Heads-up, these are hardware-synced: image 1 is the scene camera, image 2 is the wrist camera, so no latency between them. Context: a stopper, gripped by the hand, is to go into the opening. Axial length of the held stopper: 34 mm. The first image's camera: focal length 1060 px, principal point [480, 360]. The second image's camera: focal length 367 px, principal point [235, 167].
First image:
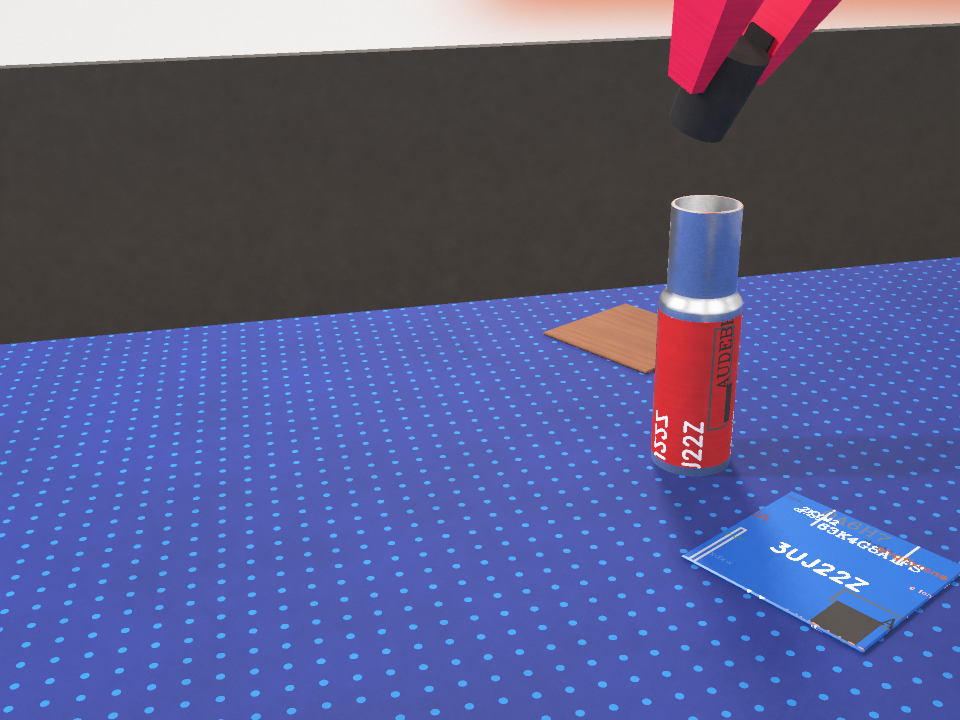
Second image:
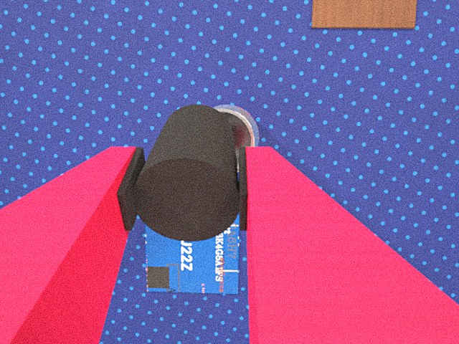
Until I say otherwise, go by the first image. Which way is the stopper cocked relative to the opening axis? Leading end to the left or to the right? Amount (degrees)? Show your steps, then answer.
Leading end at [696, 125]
30 mm back along its center line: [730, 56]
If it were straight, that would be at [701, 45]
The difference has a component of 30.5 px to the right
At about 2.74 px/mm, that's 30.5 / 2.74 = 11.1 mm
Its back end leans asin(11.1 / 30) = 22° that way, so its leading end points to the left
So: left, 22°
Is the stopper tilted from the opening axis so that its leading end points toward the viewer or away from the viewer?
away
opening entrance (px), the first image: [707, 203]
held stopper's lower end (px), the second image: [198, 136]
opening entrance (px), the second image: [220, 143]
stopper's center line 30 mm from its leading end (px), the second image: [188, 192]
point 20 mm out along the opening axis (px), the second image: [216, 146]
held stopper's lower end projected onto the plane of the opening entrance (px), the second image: [208, 132]
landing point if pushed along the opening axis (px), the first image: [691, 203]
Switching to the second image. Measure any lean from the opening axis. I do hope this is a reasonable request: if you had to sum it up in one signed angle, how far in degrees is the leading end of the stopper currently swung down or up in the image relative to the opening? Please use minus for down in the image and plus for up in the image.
+26°
